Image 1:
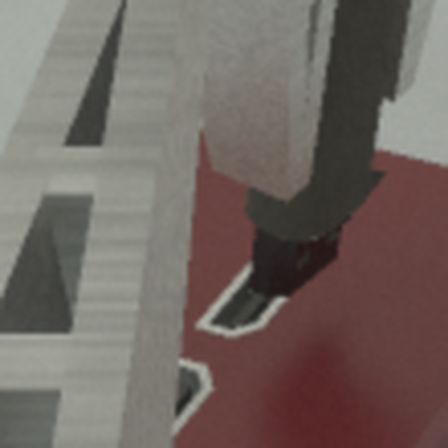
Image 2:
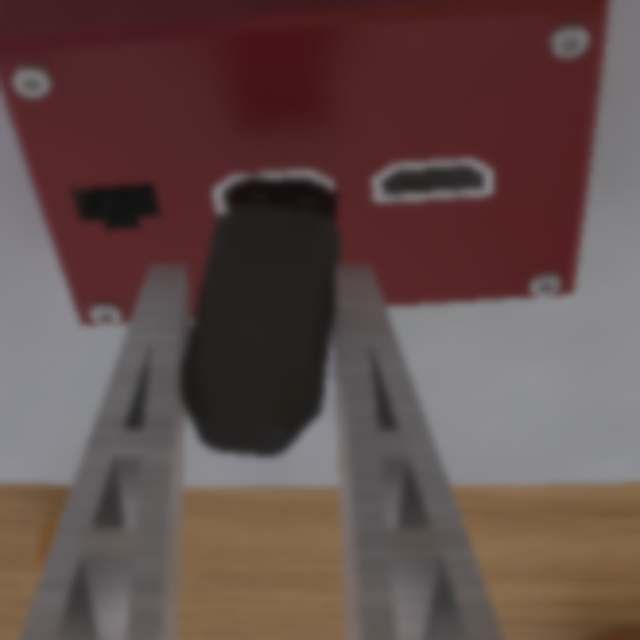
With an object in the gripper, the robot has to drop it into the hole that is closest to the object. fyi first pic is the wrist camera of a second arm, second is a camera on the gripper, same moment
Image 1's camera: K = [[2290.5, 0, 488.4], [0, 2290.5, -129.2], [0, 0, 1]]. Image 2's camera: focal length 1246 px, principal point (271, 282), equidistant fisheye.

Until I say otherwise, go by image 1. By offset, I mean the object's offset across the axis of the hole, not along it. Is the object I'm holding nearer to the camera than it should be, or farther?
It's nearer than it should be.
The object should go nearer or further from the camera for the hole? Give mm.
Further, 5.5 mm.
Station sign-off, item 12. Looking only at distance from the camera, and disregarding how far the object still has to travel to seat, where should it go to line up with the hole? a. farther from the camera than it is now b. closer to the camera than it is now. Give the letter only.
a
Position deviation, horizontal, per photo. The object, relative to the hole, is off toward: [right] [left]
Right
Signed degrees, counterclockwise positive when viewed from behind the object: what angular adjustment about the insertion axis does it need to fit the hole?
+6
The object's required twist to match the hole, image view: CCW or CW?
CCW
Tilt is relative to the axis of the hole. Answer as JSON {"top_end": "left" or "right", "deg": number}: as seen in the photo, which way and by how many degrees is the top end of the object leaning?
{"top_end": "right", "deg": 9}
